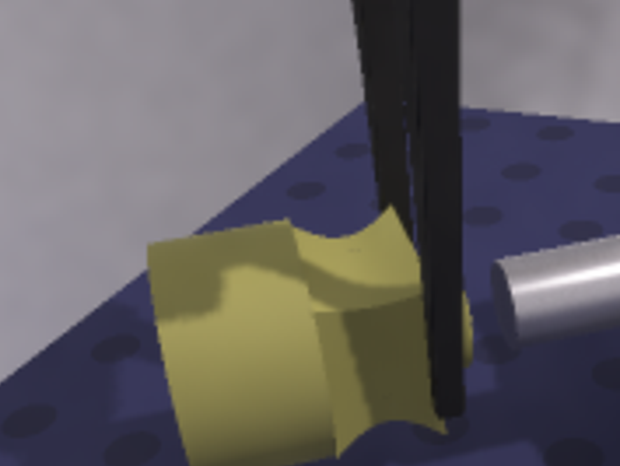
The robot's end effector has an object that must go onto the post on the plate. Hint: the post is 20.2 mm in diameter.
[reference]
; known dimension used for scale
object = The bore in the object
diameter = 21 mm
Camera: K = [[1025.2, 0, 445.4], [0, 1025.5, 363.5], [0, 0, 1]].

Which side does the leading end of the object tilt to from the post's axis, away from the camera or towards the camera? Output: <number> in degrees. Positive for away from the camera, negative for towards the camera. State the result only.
+1.5
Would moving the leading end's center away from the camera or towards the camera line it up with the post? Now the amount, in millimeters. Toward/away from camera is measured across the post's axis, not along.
Can't tell exactly from this view: probably between 18 mm towards and 3 mm towards. A closer look or another angle would help.
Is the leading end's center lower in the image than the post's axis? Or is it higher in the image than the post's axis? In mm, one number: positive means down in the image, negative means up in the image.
-1
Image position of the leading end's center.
(456, 309)
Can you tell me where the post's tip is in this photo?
(503, 305)
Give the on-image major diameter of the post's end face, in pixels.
91 px
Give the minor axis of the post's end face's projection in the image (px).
20 px
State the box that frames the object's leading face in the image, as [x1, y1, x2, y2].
[441, 251, 473, 367]
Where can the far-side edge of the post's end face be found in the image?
(494, 307)
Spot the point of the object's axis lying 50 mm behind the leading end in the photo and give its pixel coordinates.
(233, 353)
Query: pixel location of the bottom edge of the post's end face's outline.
(512, 349)
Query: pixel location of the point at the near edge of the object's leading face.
(469, 306)
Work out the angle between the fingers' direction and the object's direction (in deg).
90.2°
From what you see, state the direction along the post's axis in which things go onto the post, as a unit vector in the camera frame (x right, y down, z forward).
[0.97, -0.21, 0.15]
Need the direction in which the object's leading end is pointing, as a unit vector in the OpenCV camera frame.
[0.96, -0.20, 0.18]
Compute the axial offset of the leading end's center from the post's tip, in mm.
10 mm
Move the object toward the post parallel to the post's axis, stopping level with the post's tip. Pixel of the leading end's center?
(497, 301)
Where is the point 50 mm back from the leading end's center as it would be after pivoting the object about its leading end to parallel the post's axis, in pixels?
(234, 355)
